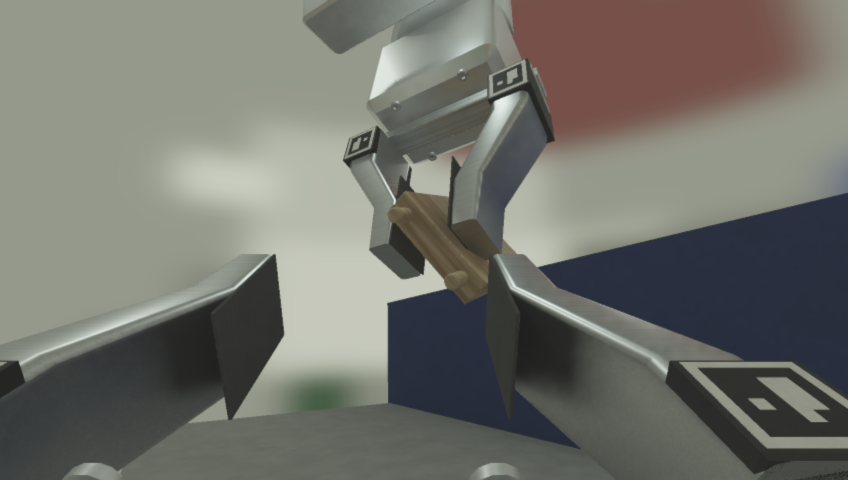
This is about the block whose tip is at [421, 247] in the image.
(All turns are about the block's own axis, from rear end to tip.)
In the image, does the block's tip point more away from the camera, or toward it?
toward

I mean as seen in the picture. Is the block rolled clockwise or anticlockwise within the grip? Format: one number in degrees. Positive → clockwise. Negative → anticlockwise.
-30
